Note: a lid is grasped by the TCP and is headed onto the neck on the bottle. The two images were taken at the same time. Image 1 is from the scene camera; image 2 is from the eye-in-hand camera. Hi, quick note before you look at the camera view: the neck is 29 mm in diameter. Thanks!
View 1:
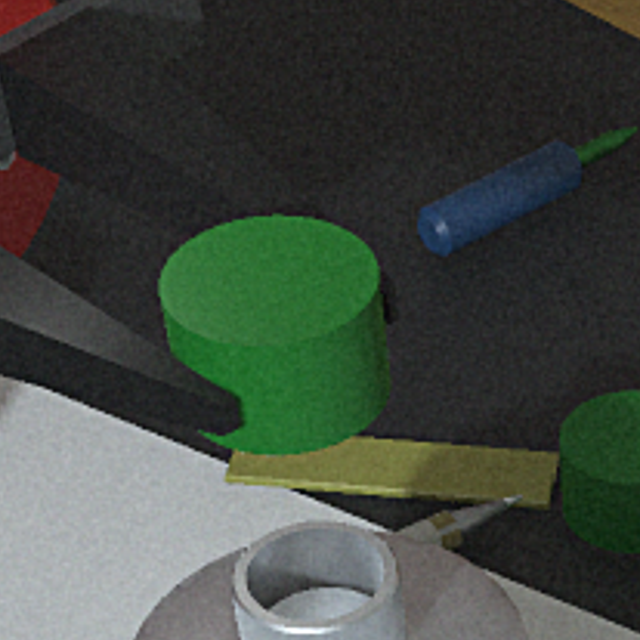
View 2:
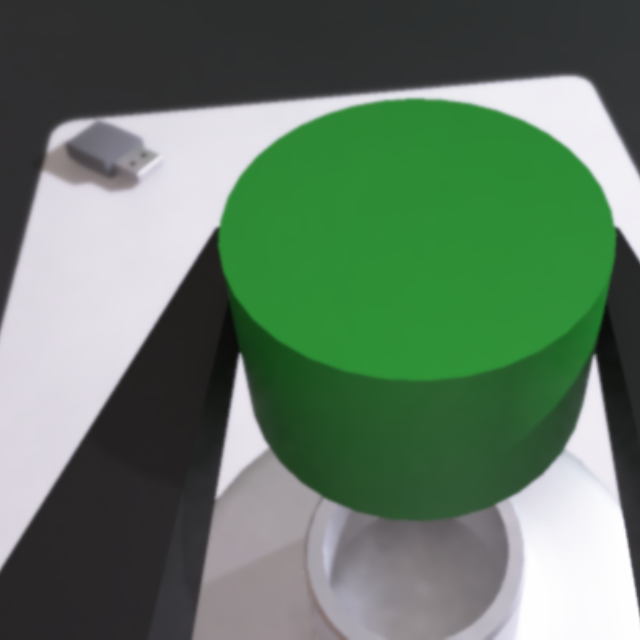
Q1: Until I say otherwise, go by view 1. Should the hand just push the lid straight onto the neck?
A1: Yes. It's lined up and straight, so push it straight on.
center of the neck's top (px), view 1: (315, 573)
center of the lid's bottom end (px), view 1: (286, 389)
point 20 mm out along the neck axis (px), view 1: (300, 480)
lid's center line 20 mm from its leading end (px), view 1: (269, 281)
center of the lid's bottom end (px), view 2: (417, 361)
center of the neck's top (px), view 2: (416, 544)
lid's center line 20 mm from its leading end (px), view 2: (417, 218)
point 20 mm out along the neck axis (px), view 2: (416, 460)
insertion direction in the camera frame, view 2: [0.00, 0.76, 0.65]
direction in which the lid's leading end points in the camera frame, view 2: [0.00, 0.76, 0.65]
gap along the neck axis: 38.3 mm
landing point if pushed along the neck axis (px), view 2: (417, 543)
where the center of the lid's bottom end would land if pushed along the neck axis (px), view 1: (314, 574)
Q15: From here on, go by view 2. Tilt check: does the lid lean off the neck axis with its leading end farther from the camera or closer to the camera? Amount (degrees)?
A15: closer, 0.1°
